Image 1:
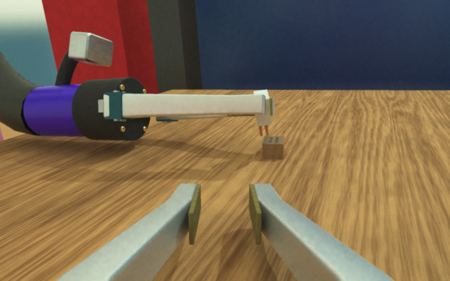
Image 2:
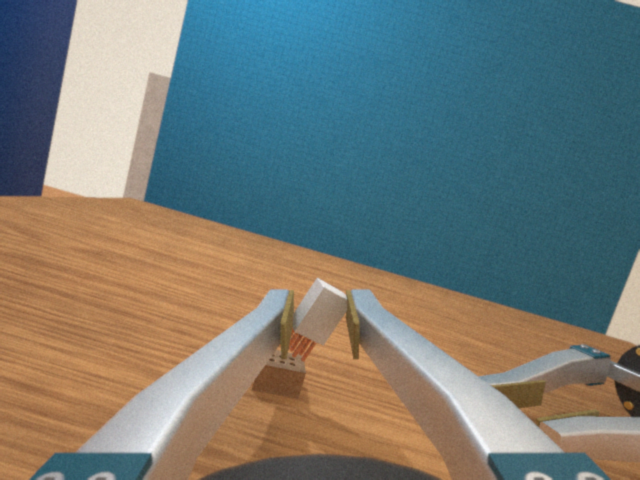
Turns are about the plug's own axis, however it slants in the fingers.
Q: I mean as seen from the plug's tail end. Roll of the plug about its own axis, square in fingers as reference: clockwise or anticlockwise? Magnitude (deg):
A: 20° anticlockwise

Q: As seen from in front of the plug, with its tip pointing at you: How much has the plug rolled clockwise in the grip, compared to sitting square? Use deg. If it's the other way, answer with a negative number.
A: 20
